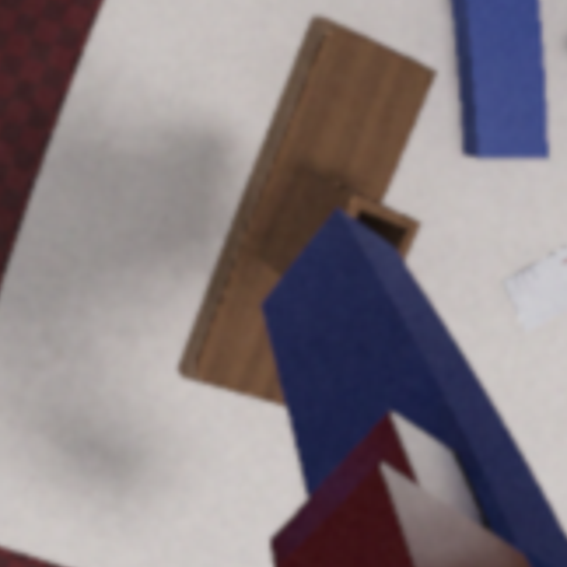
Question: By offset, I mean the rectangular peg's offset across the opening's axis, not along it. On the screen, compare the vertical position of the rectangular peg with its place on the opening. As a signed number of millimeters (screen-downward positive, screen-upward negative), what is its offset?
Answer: -11.7 mm

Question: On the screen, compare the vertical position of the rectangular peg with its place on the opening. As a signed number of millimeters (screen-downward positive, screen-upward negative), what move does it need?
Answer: +11.7 mm

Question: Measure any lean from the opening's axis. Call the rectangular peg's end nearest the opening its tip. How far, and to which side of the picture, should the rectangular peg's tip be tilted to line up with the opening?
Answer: 9° to the left

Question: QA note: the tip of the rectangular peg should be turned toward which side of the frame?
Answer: Left

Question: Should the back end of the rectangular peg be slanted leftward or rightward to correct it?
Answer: It should be slanted rightward.

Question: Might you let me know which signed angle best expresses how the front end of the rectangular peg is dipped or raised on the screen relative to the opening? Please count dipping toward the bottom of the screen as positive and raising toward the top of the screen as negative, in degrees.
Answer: -8°

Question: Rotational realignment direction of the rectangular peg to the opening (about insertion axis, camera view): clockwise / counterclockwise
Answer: counterclockwise

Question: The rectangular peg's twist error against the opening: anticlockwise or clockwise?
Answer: The twist error is clockwise.

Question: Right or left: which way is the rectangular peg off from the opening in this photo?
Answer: It's off to the left.
